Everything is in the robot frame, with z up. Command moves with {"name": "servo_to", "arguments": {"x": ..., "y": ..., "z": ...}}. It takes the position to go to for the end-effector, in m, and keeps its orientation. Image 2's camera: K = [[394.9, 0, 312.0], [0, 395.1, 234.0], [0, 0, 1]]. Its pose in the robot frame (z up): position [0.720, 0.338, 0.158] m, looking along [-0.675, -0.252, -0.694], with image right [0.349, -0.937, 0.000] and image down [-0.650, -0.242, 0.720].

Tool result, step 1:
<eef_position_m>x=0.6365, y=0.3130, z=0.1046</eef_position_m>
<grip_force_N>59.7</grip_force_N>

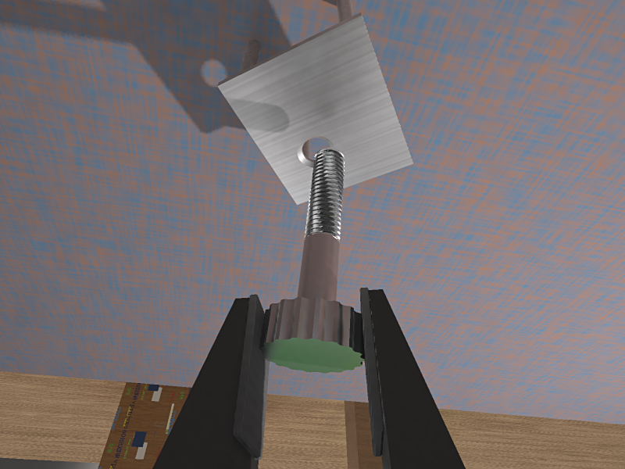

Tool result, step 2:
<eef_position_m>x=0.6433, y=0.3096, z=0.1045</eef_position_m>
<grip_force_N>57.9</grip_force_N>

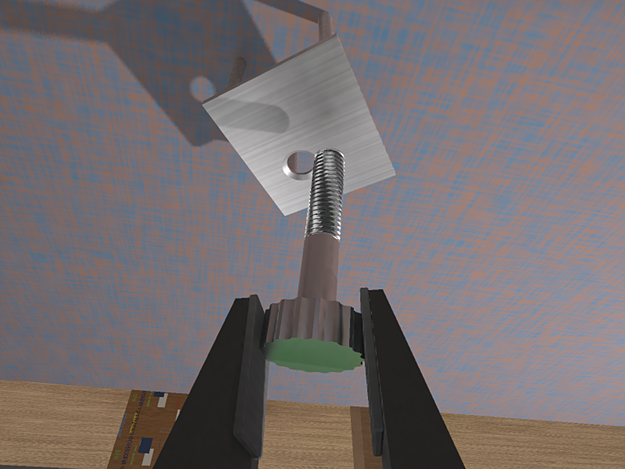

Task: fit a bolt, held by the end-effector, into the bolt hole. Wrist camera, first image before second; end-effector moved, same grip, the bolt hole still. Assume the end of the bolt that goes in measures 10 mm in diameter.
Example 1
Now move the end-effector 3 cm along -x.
{"name": "servo_to", "arguments": {"x": 0.6133, "y": 0.3096, "z": 0.1045}}
